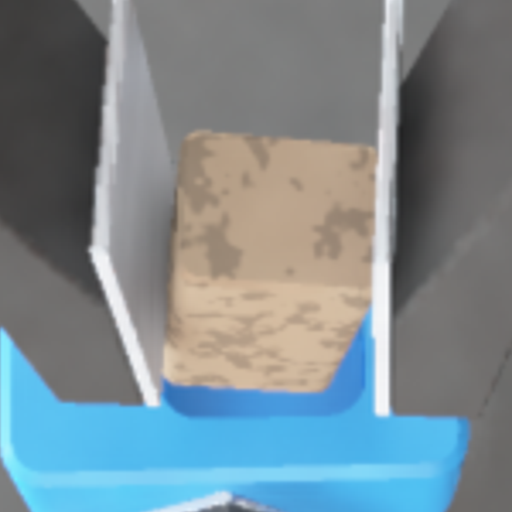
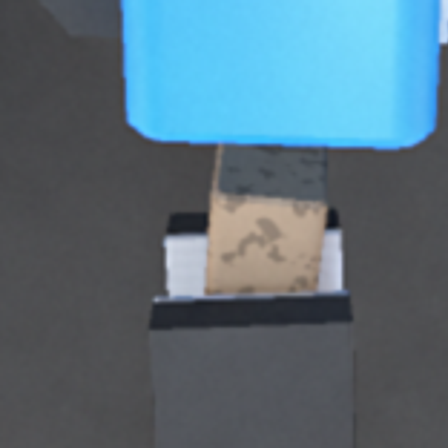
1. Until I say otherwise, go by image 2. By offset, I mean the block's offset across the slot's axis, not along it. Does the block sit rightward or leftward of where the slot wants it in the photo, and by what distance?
Leftward, 3.0 mm
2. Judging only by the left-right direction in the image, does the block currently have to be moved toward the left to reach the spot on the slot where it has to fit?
No
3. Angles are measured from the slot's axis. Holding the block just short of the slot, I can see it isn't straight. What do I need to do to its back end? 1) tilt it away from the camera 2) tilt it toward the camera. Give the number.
2
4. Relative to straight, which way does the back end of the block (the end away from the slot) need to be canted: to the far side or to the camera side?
Camera side
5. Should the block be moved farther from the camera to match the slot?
Yes
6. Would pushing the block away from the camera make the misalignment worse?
No
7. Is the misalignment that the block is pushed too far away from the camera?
No
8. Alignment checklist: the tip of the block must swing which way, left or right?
left
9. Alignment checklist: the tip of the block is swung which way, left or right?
right
